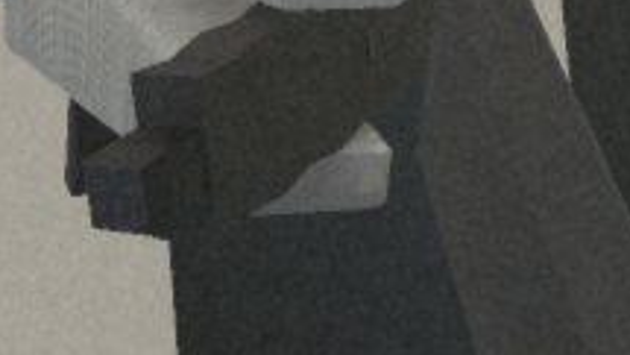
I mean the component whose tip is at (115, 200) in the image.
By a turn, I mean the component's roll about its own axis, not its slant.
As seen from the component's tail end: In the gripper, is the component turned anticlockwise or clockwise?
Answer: Clockwise
